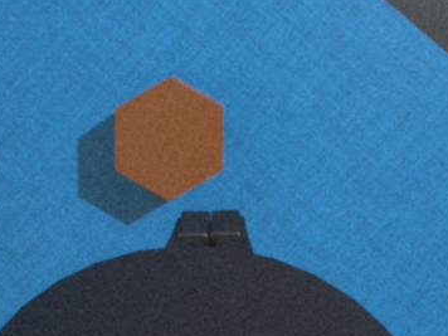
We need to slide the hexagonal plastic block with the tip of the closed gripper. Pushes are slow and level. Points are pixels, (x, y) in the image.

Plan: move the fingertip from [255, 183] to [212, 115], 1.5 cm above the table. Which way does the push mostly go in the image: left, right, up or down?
up

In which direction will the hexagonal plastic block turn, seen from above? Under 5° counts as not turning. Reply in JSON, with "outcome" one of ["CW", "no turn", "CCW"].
{"outcome": "CCW"}
